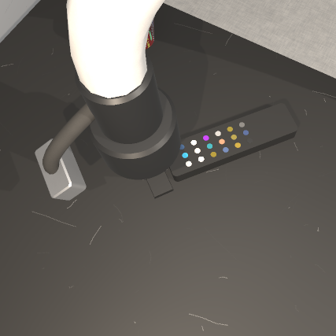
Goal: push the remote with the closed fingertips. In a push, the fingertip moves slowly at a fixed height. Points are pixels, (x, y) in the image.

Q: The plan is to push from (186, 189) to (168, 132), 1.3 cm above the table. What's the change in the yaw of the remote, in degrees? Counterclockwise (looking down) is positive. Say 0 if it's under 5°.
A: -34
